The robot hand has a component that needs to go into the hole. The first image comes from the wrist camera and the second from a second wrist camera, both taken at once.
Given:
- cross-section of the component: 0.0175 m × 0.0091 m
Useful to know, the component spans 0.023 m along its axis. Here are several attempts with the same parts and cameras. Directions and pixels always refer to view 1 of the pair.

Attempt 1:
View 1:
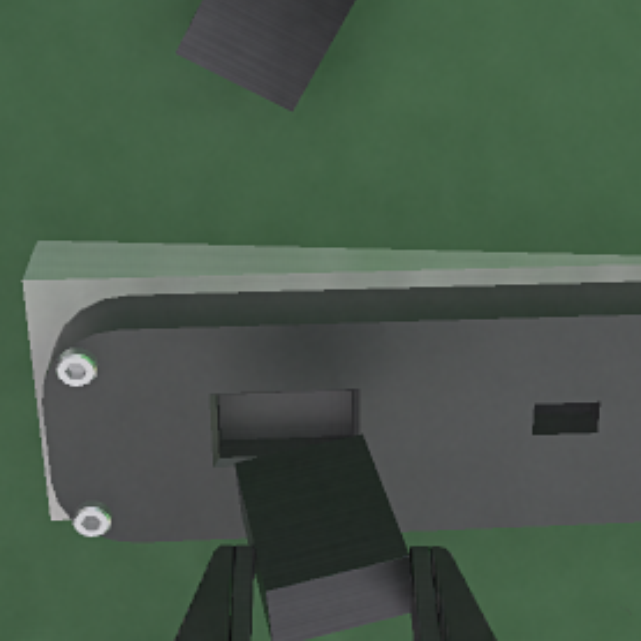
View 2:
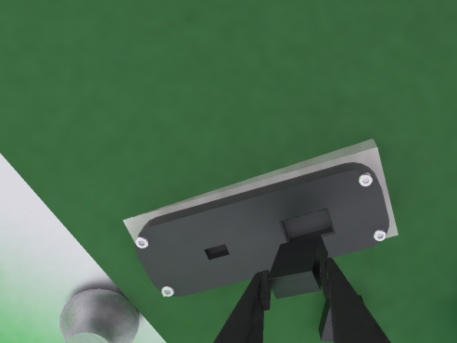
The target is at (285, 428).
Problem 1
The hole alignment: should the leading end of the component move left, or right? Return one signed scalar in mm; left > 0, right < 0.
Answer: +2
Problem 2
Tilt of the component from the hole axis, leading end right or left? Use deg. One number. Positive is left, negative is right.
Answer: +11.4
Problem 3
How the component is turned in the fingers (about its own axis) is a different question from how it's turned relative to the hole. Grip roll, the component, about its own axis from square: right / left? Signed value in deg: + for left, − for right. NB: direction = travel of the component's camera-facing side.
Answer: +7.5

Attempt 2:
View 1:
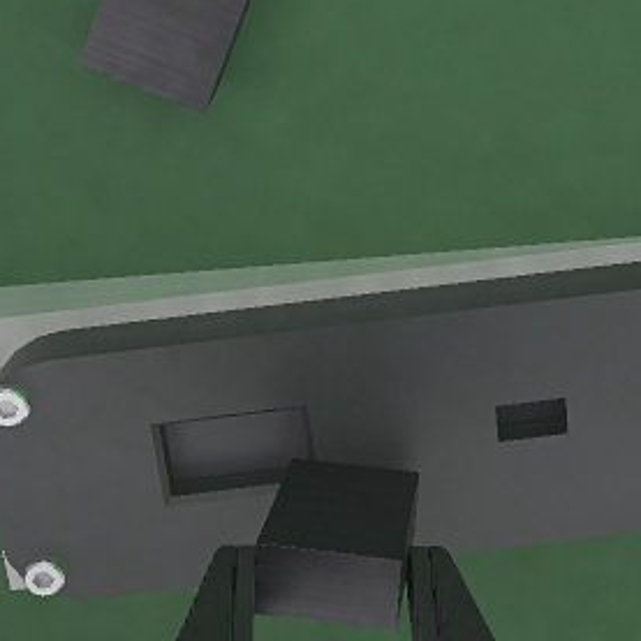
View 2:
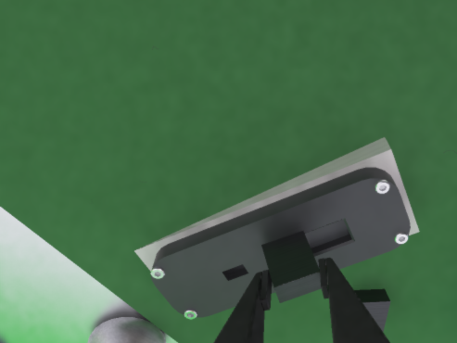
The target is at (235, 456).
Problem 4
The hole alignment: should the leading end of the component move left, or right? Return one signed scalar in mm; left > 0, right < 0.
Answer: +16
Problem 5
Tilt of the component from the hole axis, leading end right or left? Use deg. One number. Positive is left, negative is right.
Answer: -9.6
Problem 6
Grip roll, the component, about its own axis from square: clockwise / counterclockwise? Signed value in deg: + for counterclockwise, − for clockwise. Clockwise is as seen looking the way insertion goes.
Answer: -0.8
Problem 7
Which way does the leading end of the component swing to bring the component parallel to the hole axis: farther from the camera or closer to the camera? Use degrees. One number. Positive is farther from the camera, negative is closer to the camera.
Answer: -6.7

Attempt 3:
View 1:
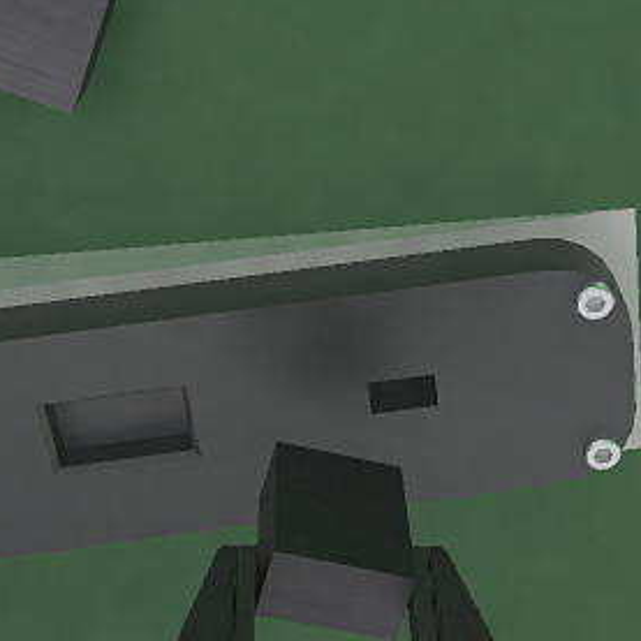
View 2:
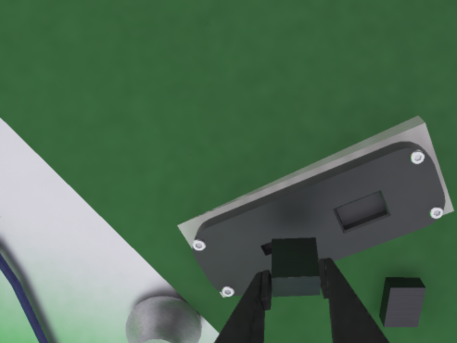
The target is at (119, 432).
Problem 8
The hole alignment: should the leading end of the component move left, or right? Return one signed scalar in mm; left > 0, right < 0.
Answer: +30
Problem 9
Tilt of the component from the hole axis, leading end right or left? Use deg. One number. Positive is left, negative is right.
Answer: -0.4
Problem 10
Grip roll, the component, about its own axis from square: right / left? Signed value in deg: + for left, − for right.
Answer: -12.4
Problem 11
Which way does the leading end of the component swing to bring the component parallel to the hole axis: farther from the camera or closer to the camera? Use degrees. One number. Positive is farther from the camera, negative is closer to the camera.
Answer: -6.6
